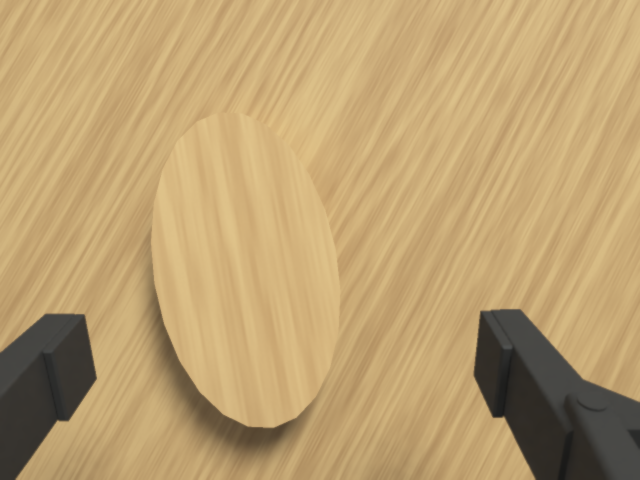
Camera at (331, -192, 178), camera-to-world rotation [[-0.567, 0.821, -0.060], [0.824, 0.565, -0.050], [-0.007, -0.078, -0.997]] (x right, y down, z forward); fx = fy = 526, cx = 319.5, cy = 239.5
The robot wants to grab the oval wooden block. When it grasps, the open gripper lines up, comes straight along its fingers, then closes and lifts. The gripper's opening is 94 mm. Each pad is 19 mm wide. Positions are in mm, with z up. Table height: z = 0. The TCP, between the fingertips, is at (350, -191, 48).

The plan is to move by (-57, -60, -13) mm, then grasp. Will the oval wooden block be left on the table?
Yes.

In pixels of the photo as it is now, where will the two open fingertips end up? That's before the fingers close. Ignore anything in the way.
(62, 49) and (394, 45)
